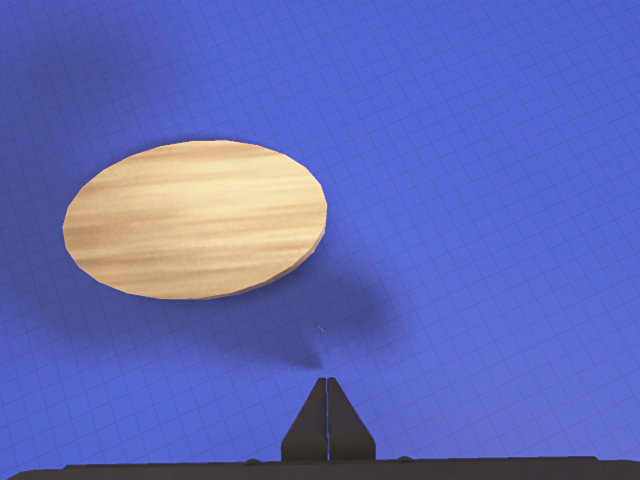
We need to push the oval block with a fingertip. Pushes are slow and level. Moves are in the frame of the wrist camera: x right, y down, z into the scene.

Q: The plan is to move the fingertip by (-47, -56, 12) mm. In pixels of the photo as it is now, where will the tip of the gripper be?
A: (216, 240)

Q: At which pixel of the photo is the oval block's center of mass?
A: (200, 220)

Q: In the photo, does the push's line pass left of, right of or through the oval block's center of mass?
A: Through it

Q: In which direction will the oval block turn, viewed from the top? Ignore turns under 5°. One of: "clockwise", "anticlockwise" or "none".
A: none
